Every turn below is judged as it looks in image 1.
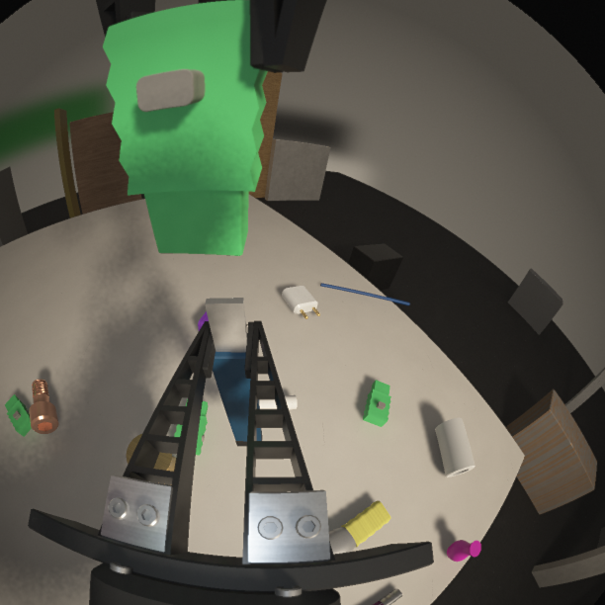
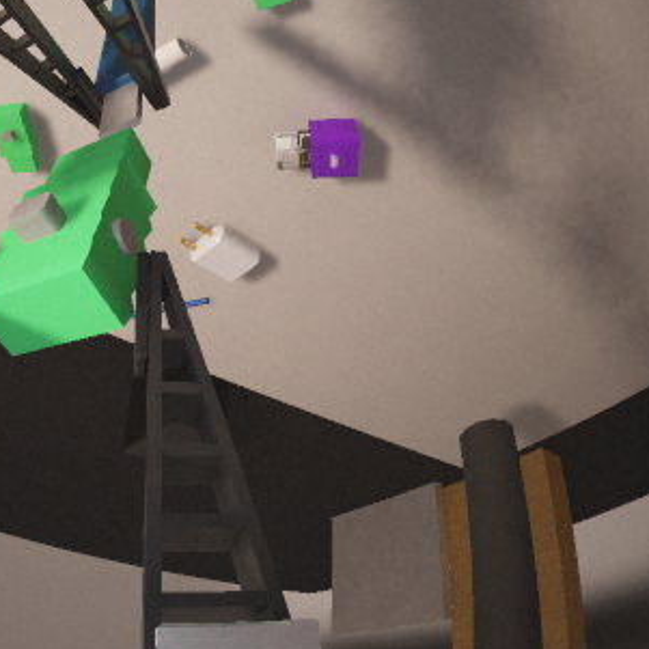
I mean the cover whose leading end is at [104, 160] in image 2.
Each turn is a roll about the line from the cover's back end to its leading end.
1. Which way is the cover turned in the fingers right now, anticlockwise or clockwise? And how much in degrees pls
anticlockwise, 29°
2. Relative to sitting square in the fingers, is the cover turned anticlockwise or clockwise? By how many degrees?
anticlockwise, 29°
